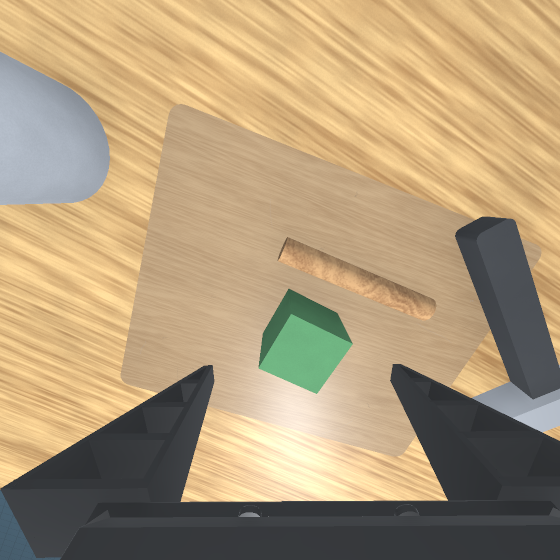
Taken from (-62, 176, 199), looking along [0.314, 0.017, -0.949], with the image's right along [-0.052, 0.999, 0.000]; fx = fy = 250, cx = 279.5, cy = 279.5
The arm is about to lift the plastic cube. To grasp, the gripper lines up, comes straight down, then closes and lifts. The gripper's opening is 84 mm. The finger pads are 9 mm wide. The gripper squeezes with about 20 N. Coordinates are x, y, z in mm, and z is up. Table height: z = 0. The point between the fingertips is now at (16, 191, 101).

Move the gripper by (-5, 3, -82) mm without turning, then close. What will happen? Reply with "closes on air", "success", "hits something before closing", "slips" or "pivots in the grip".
slips

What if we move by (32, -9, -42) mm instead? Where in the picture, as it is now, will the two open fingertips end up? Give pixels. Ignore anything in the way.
(217, 370) and (342, 369)

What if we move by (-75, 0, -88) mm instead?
(241, 203) and (359, 202)
